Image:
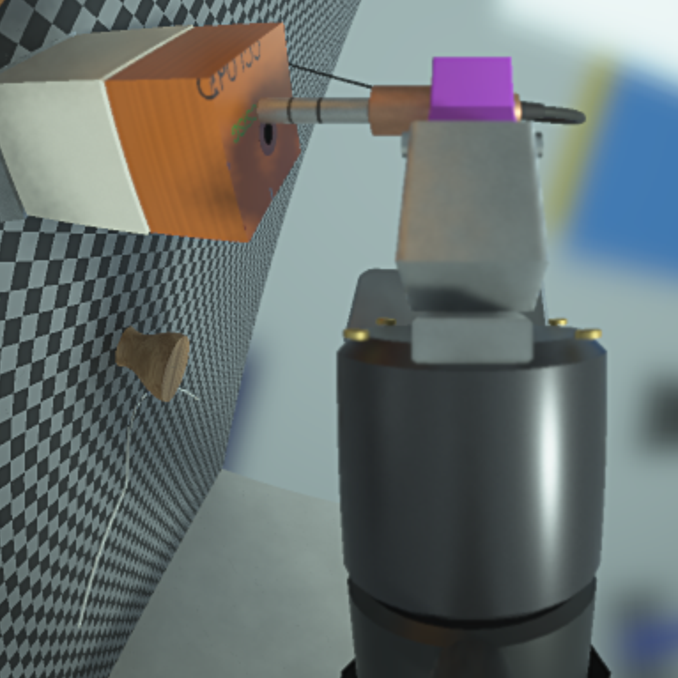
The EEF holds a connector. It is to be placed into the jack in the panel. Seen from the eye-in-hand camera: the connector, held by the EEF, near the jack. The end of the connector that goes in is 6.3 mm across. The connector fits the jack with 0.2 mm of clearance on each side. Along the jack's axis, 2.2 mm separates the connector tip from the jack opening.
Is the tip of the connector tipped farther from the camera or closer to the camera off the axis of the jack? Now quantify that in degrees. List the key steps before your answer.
If it were straight, the connector would be seen about 66° from end-on
It's seen about 66° from end-on
Its back end leans 66 - 66 = 0°
Answer: 0 degrees
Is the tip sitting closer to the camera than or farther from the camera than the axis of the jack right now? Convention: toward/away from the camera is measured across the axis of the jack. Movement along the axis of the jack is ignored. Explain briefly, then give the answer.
Tip at (258, 110), jack at (268, 133)
Gap along the axis ≈ 2.2 mm
Pushed straight in, it lands at (250, 110)
Its miss has a component of 17.5 px closer to the camera
Scale that way ≈ 1.51 px/mm
Offset = 17.5 / 1.51 = 11.6 mm
Answer: Closer
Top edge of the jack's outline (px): (268, 120)
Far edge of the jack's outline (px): (272, 132)
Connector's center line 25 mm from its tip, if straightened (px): (353, 110)
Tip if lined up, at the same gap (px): (275, 133)
